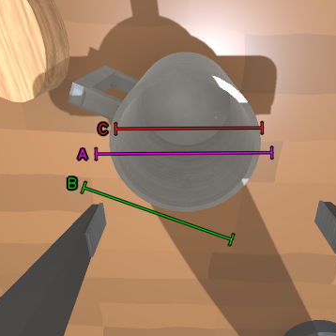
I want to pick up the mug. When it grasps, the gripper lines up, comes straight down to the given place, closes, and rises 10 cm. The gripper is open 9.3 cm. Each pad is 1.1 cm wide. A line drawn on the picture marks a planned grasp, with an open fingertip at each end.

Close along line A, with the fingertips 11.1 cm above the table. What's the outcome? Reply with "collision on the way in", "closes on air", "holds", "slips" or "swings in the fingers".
closes on air
